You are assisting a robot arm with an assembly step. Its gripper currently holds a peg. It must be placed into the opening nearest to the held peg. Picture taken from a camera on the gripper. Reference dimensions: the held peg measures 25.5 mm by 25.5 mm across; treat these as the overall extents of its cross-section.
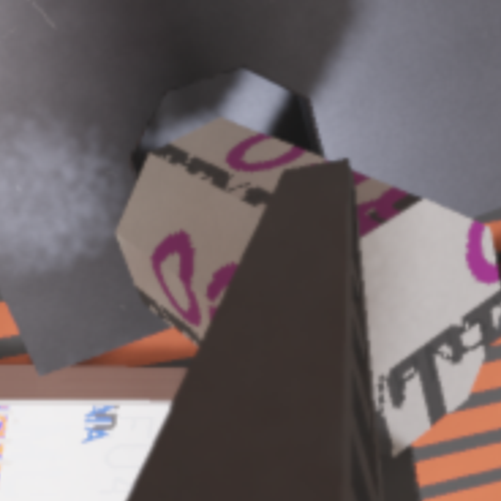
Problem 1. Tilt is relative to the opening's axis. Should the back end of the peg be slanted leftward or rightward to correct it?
It should be slanted leftward.
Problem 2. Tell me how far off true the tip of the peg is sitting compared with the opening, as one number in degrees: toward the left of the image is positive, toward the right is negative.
20°
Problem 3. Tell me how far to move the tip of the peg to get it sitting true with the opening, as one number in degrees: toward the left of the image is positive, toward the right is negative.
-20°
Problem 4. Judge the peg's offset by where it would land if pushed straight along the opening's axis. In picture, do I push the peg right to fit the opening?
Yes
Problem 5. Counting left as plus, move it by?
-5.3 mm
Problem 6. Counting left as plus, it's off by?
5.3 mm
